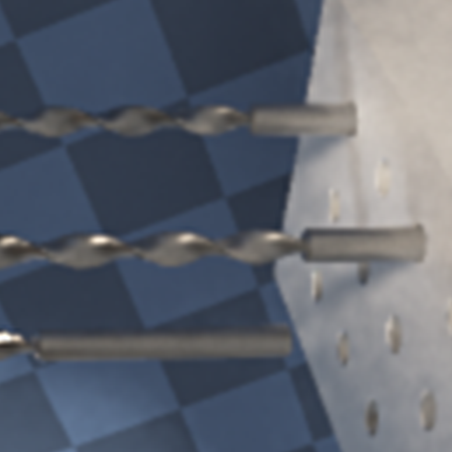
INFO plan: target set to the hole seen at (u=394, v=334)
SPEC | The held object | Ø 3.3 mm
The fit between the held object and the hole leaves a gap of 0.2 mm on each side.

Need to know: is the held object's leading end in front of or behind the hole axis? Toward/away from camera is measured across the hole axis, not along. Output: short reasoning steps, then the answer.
Leading end at (289, 340), hole at (394, 334)
Gap along the axis ≈ 9.2 mm
Pushed straight in, it lands at (373, 337)
Its miss has a component of 21.1 px away from the viewer
Scale that way ≈ 3.47 px/mm
Offset = 21.1 / 3.47 = 6.1 mm
So: Behind
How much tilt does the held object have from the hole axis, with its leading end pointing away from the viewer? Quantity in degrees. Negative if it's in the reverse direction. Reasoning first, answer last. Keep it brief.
Leading end at (289, 340)
20 mm back along its center line: (95, 344)
If it were straight, that would be at (96, 346)
The difference has a component of 1.4 px away from the viewer
At about 1.72 px/mm, that's 1.4 / 1.72 = 0.8 mm
Its back end leans asin(0.8 / 20) = 2° that way, so its leading end points toward the viewer
So: -2
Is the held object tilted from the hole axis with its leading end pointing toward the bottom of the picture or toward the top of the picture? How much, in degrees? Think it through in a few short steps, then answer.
Leading end at (289, 340)
20 mm back along its center line: (95, 344)
If it were straight, that would be at (96, 346)
The difference has a component of 2.0 px toward the top of the picture
At about 10.07 px/mm, that's 2.0 / 10.07 = 0.2 mm
Its back end leans asin(0.2 / 20) = 1° that way, so its leading end points toward the bottom of the picture
So: Down, 1°
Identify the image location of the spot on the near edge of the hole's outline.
(400, 333)
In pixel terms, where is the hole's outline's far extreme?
(387, 334)
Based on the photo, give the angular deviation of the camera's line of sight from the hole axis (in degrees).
69°
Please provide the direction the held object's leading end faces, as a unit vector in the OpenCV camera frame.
[1.00, -0.01, -0.01]
